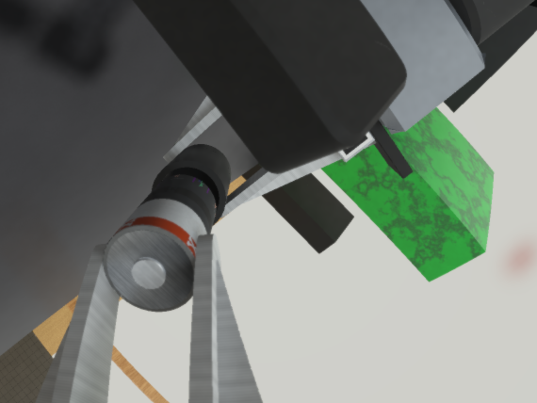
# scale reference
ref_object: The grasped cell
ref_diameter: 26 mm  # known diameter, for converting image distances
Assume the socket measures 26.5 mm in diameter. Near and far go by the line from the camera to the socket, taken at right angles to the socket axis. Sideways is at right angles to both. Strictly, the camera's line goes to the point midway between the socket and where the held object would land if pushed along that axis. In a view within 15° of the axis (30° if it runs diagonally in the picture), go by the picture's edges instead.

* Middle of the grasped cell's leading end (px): (183, 206)
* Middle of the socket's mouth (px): (187, 198)
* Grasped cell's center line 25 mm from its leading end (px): (169, 233)
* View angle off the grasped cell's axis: 22.3°
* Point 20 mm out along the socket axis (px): (178, 215)
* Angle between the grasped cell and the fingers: 25.7°
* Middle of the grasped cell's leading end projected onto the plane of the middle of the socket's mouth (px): (187, 197)
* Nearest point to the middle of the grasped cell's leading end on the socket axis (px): (183, 207)
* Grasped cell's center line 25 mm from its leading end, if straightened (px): (169, 233)

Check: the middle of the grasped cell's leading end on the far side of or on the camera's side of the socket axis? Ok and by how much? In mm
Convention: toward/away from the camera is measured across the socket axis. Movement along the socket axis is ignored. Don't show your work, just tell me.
0.0 mm
